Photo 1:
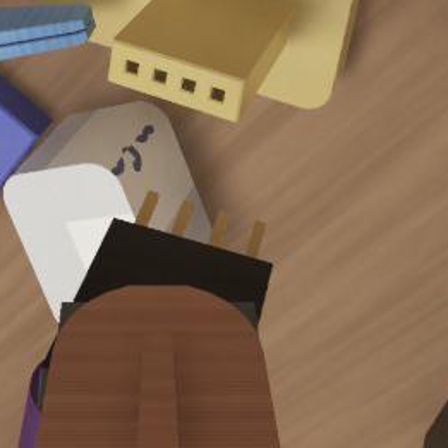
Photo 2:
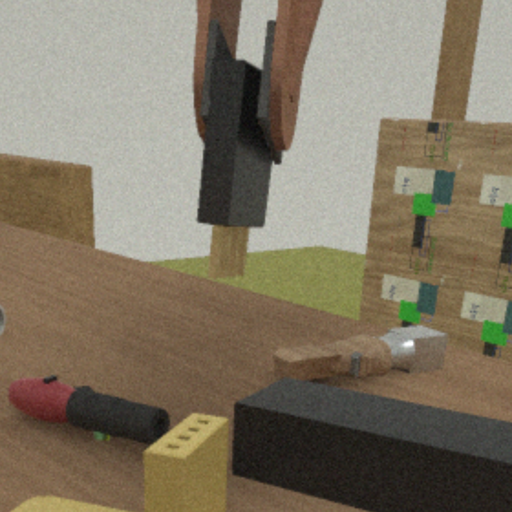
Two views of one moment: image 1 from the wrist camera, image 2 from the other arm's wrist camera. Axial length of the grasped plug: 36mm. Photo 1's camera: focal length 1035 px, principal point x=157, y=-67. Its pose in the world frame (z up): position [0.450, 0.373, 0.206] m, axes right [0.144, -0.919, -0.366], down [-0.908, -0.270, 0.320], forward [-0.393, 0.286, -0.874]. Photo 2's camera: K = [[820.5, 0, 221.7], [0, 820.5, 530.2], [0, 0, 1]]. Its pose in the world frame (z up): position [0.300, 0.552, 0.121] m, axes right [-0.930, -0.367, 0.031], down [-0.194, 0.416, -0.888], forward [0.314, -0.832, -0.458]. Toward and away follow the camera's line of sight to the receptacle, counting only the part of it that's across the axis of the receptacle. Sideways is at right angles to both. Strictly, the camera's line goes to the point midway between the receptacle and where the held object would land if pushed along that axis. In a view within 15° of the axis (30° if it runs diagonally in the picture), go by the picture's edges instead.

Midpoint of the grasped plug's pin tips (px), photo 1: x=206, y=210
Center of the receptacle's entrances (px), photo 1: x=173, y=81
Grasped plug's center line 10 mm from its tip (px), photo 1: x=188, y=259
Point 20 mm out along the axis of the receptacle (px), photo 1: x=126, y=141
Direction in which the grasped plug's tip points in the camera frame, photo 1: [0.27, -0.39, 0.88]
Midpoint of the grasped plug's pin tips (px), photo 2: x=226, y=276
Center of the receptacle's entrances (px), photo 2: x=188, y=432
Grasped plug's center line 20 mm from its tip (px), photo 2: x=238, y=165
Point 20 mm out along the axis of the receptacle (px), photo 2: x=189, y=330
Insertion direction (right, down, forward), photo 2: [-0.03, 0.89, 0.46]
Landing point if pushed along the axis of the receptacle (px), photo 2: x=222, y=410
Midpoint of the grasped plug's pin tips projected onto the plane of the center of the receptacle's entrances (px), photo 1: x=261, y=116

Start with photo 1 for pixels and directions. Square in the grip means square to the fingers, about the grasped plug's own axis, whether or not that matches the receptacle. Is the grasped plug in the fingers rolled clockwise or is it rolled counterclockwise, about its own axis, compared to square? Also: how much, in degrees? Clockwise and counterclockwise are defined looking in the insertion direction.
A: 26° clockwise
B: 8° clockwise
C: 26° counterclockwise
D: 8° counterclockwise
B

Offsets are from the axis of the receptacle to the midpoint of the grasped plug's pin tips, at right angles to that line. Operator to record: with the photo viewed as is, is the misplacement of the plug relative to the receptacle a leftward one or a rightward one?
Rightward
